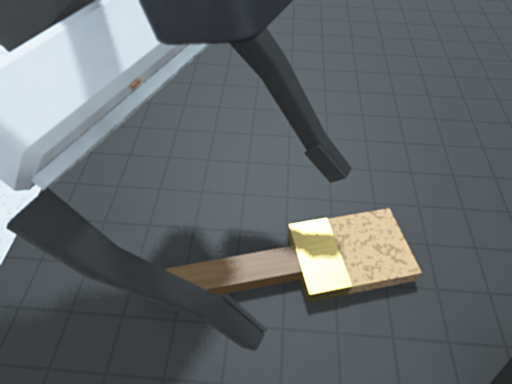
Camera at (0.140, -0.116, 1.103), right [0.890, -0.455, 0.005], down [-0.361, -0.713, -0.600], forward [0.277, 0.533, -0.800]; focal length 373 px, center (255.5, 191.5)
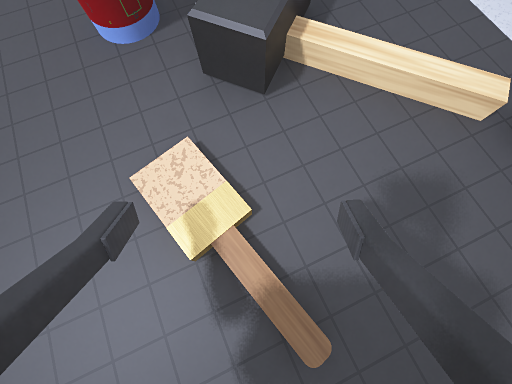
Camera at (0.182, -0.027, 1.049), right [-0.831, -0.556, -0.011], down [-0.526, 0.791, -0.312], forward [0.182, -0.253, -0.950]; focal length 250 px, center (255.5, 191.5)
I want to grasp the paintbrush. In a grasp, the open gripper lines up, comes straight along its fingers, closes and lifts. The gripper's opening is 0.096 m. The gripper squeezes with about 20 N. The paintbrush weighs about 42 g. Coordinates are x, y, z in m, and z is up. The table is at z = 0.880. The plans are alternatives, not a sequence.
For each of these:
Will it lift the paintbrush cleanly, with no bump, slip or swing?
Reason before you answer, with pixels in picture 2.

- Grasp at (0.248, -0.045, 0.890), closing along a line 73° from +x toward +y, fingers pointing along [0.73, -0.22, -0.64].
Open fingertips: (128, 238) and (246, 151)
Their height above the table: 0.010 m
Way in: clear.
The fingers overlap it by 0.012 m from their tips.
Width at the pads: 0.048 m
Once gripped, the pads press on it head-on.
Weight: about 42 g
Center of mass: (217, 228)
The pads can hold that.
Answer: Yes

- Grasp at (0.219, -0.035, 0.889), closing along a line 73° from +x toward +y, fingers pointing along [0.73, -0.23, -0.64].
Open fingertips: (153, 278) and (274, 184)
Their height above the table: 0.009 m
Way in: clear.
The fingers overlap it by 0.012 m from their tips.
Width at the pads: 0.048 m
Once gripped, the pads press on it head-on.
Weight: about 42 g
Center of mass: (217, 228)
The pads can hold that.
Answer: Yes

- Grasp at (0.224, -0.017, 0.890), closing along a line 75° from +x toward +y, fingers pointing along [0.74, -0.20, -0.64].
Open fingertips: (129, 302) and (252, 198)
Their height above the table: 0.010 m
Way in: clear.
The fingers overlap it by 0.011 m from their tips.
Width at the pads: 0.047 m
Once gripped, the pads press on it head-on.
Weight: about 42 g
Center of mass: (217, 228)
The pads can hold that.
Answer: Yes
